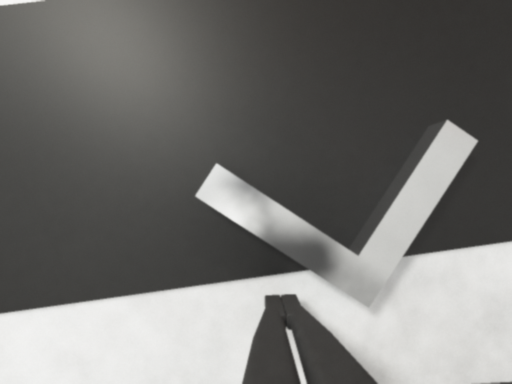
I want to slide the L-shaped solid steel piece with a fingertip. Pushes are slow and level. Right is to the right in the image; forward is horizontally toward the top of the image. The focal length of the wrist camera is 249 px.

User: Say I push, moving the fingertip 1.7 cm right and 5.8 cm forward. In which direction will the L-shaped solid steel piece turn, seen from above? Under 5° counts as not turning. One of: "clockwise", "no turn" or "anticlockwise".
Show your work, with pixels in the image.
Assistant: The push goes from (280, 300) to (306, 211).
In the image, it goes mostly up.
The center of mass is at (344, 218).
The push's line passes left of the center of mass.
Pushing up, left of the center of mass, turns it clockwise.
Answer: clockwise

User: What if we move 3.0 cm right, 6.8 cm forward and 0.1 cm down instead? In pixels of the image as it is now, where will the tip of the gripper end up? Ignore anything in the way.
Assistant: (325, 196)
